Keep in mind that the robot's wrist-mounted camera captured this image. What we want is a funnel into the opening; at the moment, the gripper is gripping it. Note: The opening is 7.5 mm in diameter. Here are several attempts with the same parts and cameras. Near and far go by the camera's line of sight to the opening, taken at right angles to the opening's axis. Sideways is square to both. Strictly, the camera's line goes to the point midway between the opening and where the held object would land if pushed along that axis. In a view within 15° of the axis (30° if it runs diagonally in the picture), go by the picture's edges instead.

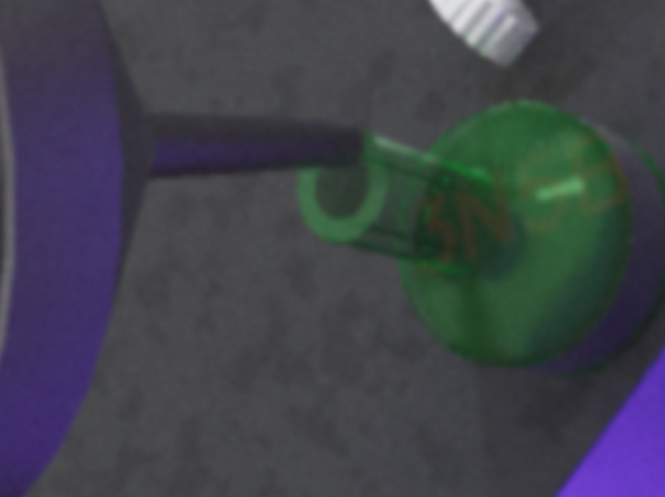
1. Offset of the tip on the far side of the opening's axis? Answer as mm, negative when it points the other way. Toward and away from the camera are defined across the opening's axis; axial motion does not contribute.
-0.9
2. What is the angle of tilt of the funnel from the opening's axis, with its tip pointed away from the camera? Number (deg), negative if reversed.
4.9

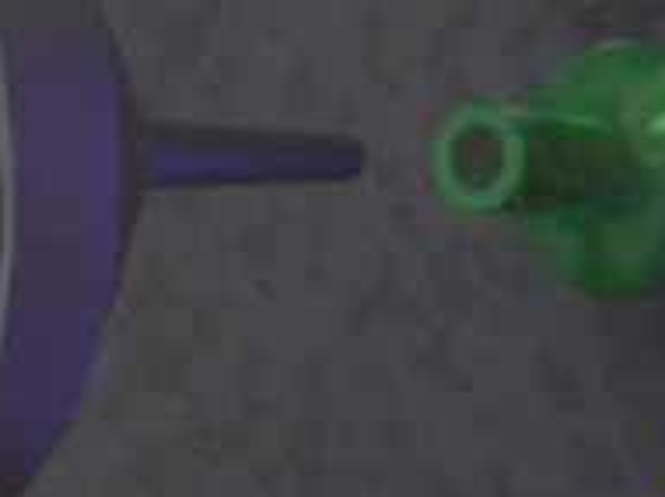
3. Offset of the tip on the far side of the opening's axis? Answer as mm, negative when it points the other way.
4.4
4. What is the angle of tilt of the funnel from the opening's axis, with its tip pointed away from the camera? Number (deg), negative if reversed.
2.0

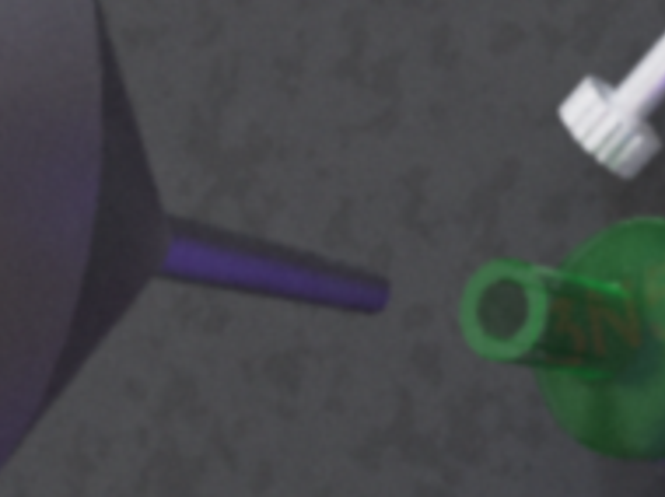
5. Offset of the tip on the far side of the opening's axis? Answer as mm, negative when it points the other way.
0.8
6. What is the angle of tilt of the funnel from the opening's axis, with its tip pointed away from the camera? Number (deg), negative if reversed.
-0.7

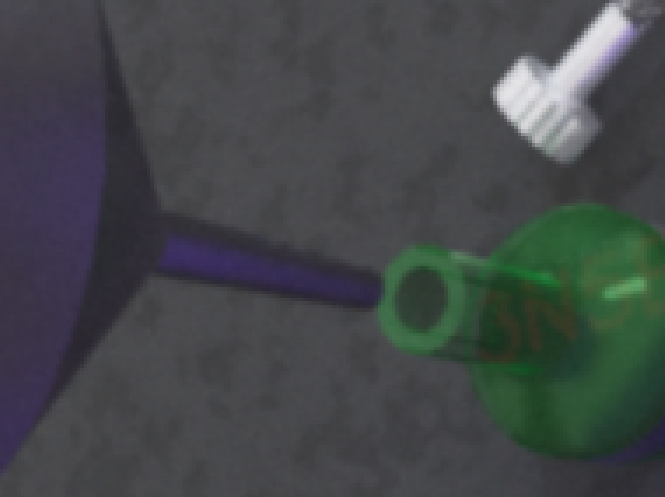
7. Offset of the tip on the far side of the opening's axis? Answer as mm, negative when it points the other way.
0.0
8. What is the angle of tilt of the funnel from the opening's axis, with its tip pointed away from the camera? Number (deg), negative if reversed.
0.0

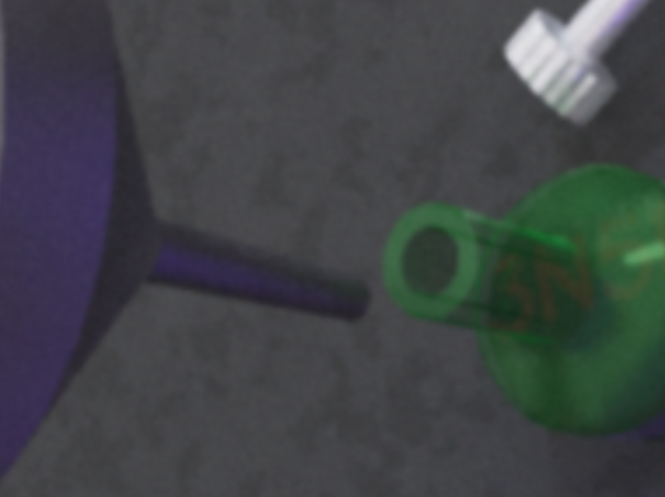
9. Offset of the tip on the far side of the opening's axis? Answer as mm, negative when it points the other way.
8.5
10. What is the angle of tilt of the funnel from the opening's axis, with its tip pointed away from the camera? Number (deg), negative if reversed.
1.2

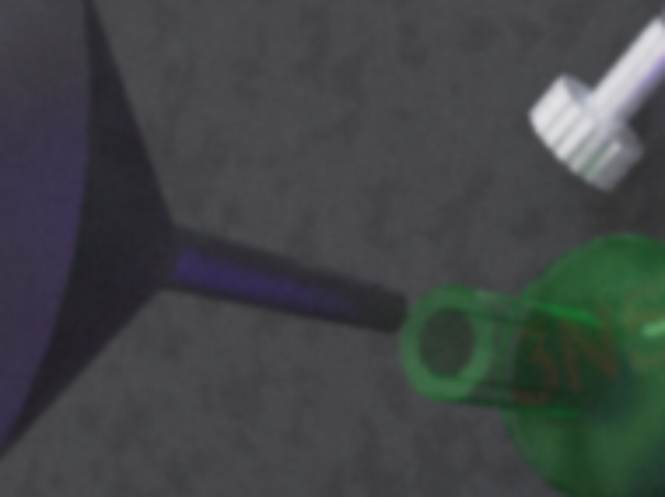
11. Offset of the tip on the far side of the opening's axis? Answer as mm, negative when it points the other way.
7.9
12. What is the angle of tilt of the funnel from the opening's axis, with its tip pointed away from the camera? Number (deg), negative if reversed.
-1.2

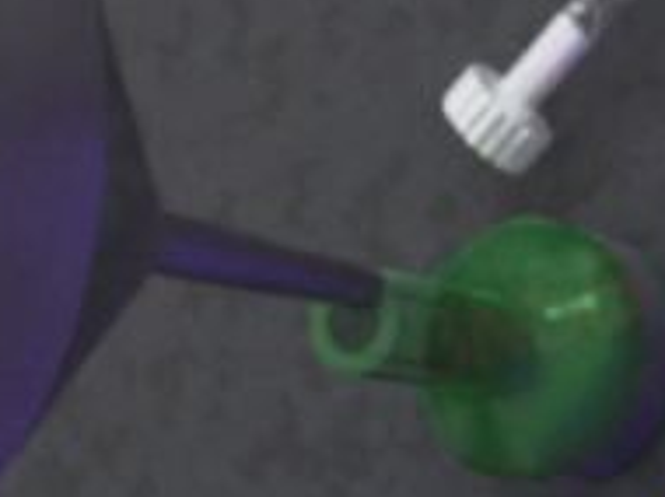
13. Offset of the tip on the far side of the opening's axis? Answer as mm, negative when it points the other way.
-1.2
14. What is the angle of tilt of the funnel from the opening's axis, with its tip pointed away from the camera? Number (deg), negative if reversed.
0.0

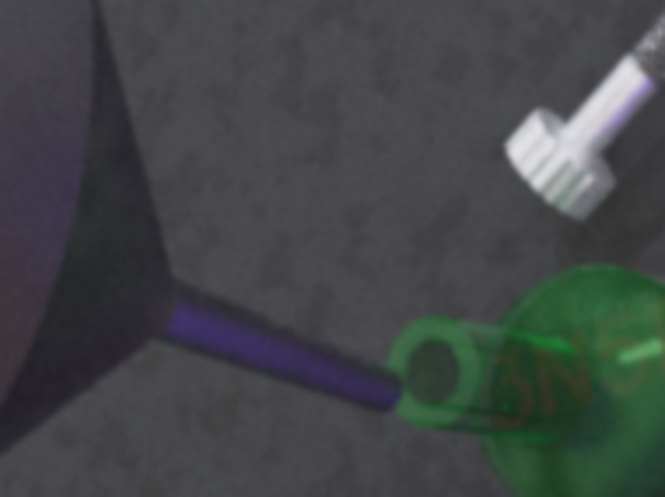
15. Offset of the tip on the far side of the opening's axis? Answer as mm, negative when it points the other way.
2.4
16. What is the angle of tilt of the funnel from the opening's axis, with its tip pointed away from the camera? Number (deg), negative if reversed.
-3.8
